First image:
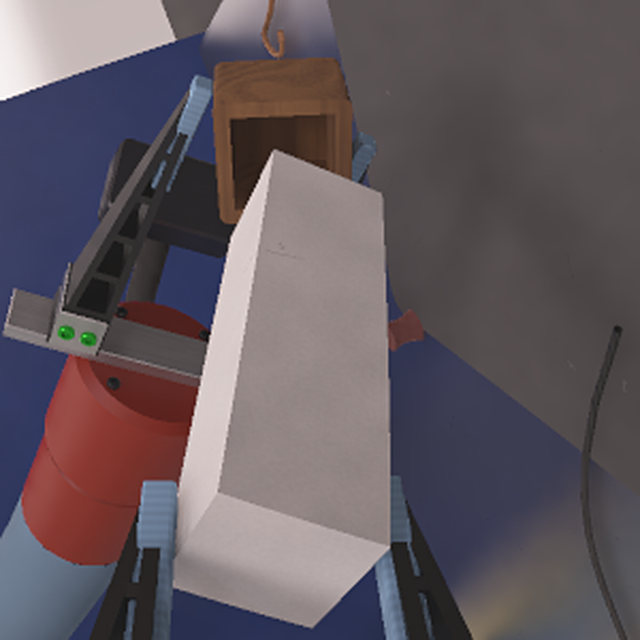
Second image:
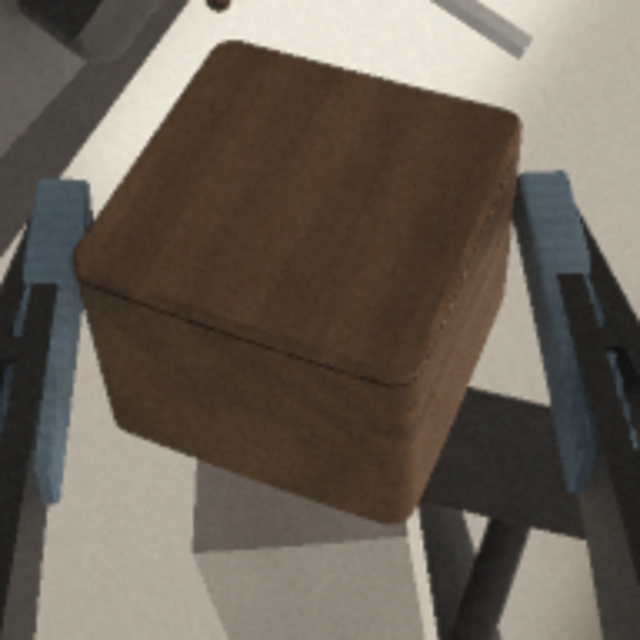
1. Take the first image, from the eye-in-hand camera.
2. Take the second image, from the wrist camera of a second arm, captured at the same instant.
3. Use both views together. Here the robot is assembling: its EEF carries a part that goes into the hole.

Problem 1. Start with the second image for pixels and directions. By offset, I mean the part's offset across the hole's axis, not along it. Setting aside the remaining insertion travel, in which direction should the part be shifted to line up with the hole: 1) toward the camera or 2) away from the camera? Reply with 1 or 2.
1
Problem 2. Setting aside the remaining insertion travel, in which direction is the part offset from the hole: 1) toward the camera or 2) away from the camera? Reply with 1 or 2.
2
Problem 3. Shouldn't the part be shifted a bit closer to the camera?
Yes
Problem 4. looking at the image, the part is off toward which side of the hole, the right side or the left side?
the left side
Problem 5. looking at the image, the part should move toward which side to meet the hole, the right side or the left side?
the right side
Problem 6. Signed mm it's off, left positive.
3 mm
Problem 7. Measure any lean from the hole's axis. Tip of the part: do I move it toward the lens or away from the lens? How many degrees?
Toward the lens, 5°
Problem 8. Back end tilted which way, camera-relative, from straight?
Toward the camera.
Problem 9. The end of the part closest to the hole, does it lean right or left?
It leans left.
